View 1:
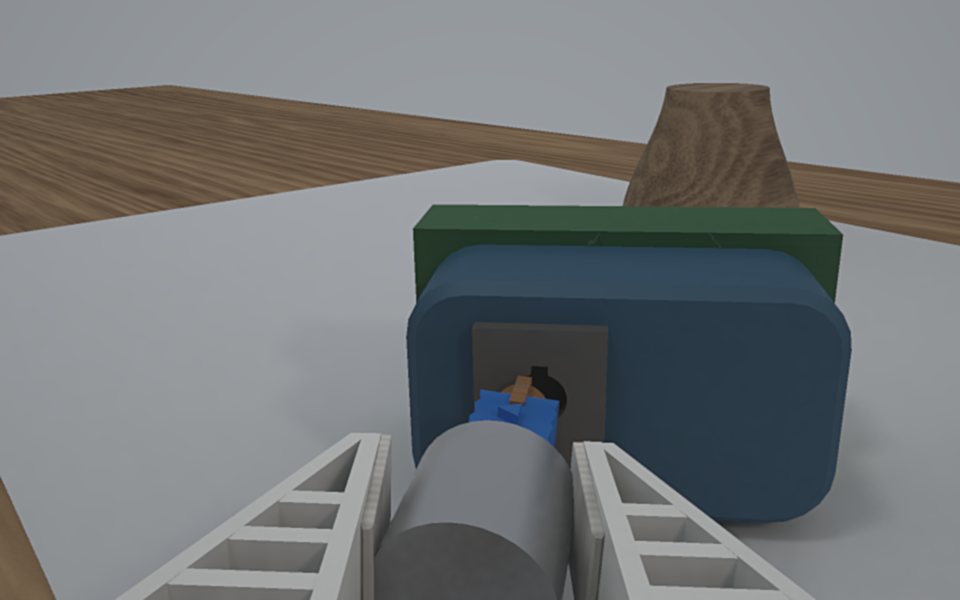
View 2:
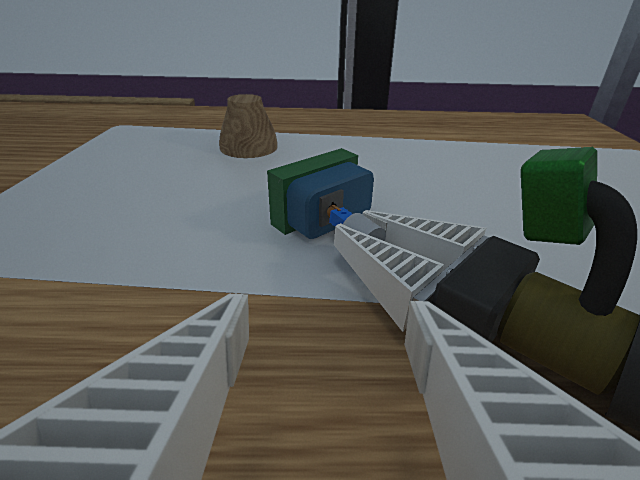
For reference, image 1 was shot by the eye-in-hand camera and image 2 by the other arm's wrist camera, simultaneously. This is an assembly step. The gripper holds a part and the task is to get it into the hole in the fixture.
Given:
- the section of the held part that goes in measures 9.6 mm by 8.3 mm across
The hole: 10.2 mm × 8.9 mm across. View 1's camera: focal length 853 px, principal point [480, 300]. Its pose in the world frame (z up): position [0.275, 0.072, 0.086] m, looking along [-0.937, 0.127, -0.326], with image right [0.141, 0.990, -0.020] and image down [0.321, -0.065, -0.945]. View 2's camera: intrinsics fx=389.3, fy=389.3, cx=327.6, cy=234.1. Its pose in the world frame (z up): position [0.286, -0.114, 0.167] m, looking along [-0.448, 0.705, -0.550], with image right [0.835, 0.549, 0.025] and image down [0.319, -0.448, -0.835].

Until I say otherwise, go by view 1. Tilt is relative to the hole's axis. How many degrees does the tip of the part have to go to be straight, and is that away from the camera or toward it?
3°, away from the camera

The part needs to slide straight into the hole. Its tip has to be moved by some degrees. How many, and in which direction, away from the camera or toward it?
3 degrees, away from the camera.

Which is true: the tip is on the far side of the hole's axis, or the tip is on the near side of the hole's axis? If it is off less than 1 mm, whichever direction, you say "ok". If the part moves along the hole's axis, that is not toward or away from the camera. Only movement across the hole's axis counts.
ok

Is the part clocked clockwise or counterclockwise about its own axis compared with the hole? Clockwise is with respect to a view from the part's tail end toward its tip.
Clockwise

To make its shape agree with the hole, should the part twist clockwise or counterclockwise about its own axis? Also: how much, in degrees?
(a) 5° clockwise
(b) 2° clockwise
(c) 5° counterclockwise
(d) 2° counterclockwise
c

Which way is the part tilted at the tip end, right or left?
Right

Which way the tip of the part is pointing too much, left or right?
It points too much to the right.
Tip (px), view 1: [524, 401]
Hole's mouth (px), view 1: [539, 399]
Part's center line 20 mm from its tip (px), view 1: [502, 470]
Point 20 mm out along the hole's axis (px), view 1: [529, 463]
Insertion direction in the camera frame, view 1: [0.13, -0.33, 0.94]
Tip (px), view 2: [330, 210]
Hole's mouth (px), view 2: [332, 208]
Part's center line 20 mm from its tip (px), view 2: [347, 223]
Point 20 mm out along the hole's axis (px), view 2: [351, 219]
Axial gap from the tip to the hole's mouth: 0 mm
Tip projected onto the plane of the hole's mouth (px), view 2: [330, 210]
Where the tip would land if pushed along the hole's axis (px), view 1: [524, 400]

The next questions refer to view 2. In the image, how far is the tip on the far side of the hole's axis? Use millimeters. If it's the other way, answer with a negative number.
-2

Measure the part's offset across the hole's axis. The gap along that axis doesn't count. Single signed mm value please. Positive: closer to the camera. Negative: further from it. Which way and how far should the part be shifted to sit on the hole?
-2

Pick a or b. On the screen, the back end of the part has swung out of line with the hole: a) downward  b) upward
a

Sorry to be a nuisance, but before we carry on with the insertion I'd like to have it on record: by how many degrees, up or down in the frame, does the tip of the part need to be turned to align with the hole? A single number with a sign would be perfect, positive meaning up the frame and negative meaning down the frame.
-4°
